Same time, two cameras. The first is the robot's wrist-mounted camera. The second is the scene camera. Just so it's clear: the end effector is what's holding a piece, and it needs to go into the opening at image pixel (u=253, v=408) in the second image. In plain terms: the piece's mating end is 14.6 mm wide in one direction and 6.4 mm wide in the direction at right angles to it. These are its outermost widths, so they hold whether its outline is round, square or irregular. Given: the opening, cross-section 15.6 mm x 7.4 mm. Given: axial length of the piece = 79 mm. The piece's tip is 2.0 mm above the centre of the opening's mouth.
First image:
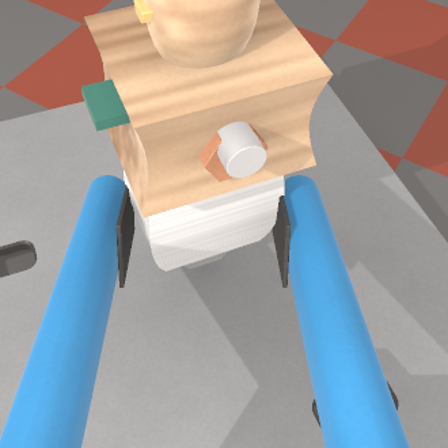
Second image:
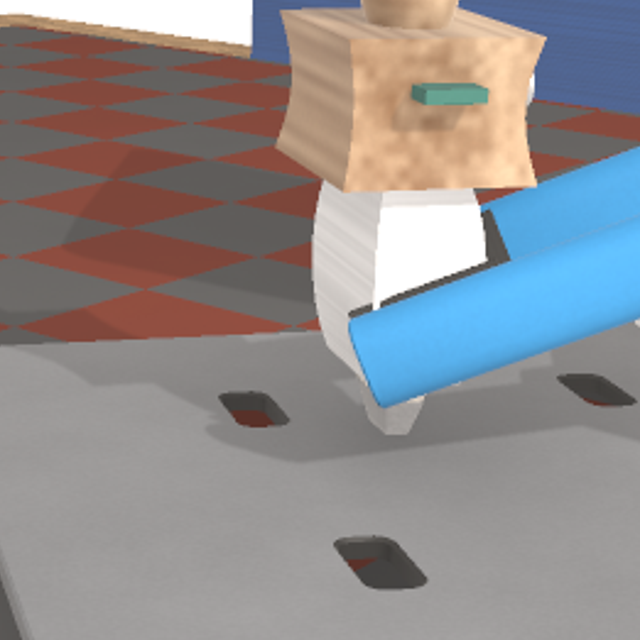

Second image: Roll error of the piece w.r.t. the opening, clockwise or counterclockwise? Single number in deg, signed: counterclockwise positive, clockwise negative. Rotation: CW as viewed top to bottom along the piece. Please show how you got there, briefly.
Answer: Across its bottom, its midline runs from (376, 425) to (400, 424)
Matched to the opening, that would run from (375, 425) to (400, 424)
So it's rolled about 1° counterclockwise
Answer: 1
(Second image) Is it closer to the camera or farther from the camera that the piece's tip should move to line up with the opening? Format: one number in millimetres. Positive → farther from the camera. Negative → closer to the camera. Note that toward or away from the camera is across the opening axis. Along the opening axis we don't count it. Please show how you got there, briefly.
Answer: The second image: bottom at (388, 425), opening at (253, 408)
The first image: bottom at (202, 257), opening at (241, 191)
Let g be the gap along the axis, d the offset away from the second image's camera, and s the offset to the right in the second image
s ≈ 20.4 mm
In the second image it looks -1.7 mm out along the axis: 0.95 g + 0.32 d - 0.01 s = -1.7
In the first image it looks -7.6 mm across the axis (right is positive): 0.99 d + 0.13 s = -7.6
Solving: g = 1.9 mm, d = -10.4 mm
Answer: 10.4
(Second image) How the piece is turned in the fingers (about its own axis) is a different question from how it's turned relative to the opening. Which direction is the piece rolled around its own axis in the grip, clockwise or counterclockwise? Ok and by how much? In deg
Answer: 21 deg counterclockwise
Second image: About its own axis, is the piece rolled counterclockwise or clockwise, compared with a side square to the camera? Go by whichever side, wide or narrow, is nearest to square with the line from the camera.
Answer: counterclockwise
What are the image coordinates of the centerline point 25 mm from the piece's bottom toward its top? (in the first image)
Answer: (202, 185)
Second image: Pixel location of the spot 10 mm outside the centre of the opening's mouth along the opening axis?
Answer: (255, 346)
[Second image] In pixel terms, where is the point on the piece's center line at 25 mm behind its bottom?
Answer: (396, 262)
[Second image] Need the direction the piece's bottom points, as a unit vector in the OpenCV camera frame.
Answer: [-0.03, 0.98, 0.21]
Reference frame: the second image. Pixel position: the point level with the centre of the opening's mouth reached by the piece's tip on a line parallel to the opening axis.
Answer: (387, 438)
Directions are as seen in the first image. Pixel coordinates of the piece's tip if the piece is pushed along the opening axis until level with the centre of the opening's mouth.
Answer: (202, 262)
